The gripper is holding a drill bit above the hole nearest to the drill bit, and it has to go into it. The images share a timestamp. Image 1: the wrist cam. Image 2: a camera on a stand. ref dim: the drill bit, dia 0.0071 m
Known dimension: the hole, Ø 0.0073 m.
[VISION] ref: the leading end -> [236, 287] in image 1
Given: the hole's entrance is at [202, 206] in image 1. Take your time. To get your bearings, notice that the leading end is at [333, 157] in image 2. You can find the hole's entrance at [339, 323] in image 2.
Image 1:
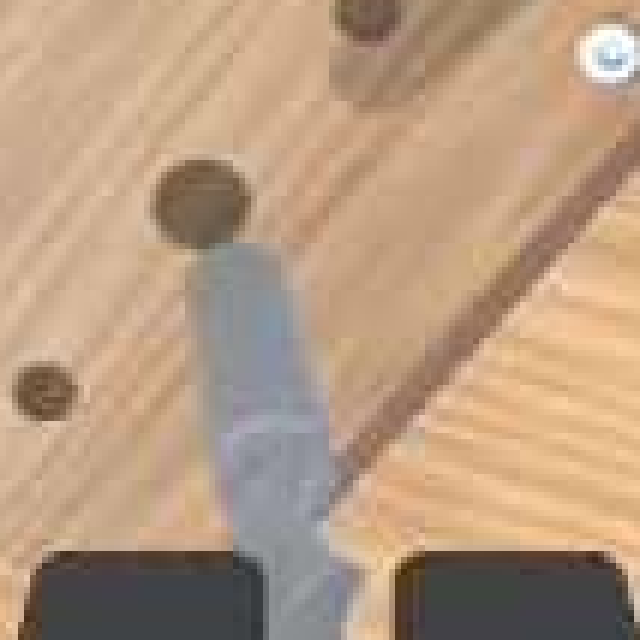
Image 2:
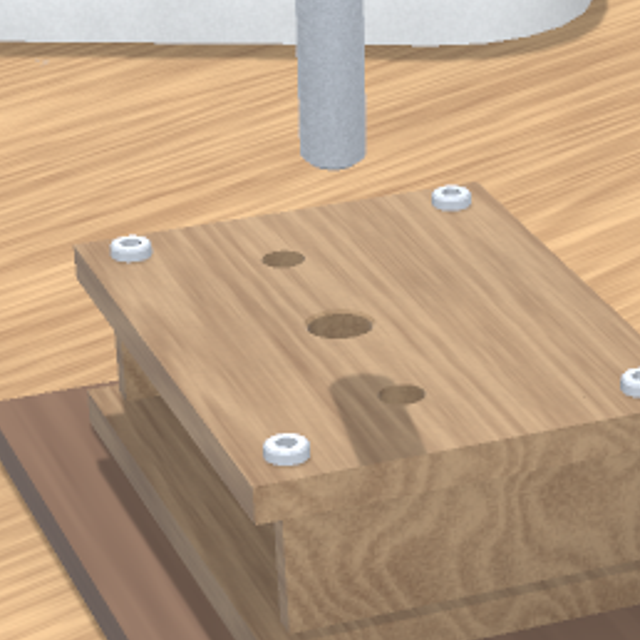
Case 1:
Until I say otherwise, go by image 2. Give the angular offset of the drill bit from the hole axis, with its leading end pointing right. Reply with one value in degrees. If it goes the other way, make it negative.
-1
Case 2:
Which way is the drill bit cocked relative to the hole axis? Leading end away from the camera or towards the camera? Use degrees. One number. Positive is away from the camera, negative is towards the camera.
+8
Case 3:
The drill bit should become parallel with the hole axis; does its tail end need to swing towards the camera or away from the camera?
Away
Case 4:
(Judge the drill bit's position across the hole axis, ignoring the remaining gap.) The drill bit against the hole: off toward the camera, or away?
toward the camera
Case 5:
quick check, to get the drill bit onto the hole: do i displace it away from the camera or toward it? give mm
away from the camera, 4 mm
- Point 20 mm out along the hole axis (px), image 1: [188, 312]
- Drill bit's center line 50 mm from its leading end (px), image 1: [298, 595]
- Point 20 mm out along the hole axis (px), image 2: [331, 156]
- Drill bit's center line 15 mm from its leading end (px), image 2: [330, 31]
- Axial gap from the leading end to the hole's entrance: 21 mm
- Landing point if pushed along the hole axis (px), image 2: [342, 339]
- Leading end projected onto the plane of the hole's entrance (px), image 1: [245, 176]
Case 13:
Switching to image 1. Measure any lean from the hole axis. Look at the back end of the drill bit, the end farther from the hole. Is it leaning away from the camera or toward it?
Toward it
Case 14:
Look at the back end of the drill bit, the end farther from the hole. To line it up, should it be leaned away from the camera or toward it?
Away
